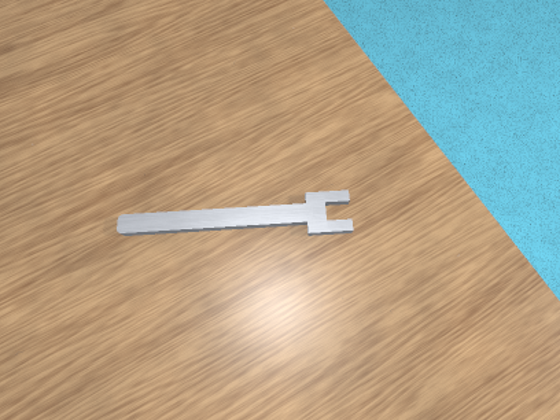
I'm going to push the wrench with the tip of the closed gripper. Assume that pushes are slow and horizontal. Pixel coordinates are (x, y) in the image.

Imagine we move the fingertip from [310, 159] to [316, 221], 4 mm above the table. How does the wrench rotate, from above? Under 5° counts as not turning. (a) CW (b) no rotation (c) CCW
a
